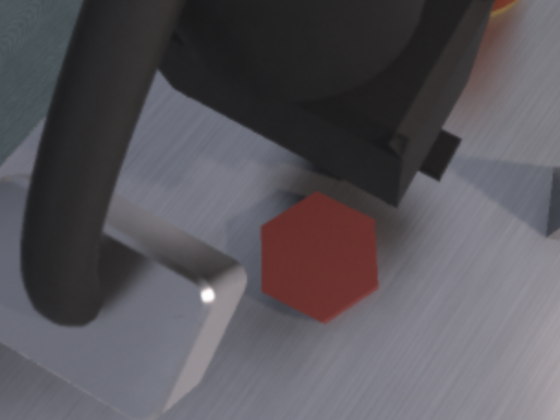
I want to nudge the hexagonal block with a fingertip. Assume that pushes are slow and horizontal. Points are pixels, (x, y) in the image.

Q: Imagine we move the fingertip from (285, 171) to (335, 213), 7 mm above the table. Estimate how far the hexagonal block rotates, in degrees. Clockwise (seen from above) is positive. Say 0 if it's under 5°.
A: 36
